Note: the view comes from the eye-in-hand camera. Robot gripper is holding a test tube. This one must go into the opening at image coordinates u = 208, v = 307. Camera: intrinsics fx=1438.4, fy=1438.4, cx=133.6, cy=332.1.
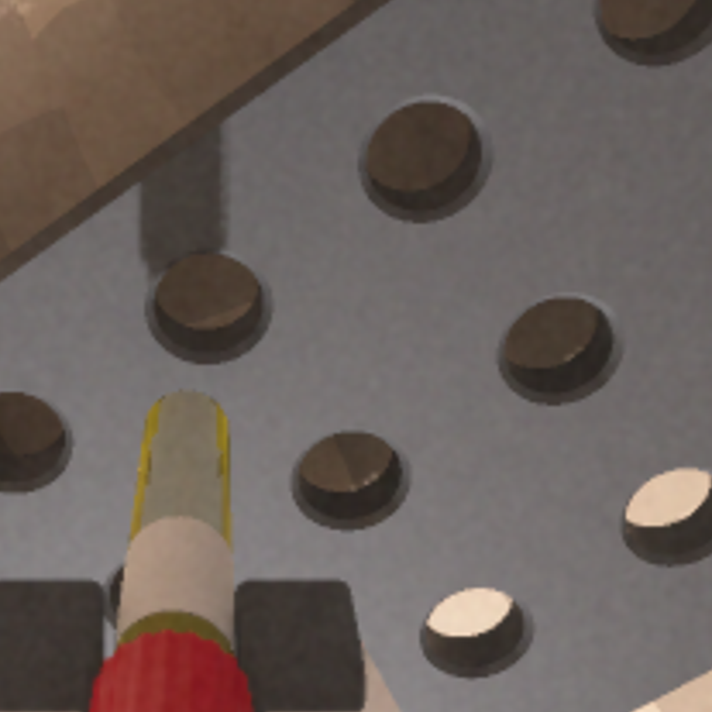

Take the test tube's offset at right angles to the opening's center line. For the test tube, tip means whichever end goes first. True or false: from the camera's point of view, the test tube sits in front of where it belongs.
False
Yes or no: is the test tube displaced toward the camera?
No
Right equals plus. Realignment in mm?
3.1 mm
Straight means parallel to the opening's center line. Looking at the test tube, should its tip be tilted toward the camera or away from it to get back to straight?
toward
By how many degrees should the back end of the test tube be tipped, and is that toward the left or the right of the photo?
2°, toward the right.
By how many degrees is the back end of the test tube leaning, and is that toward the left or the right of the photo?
2°, toward the left.
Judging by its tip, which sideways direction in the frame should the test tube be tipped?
Left
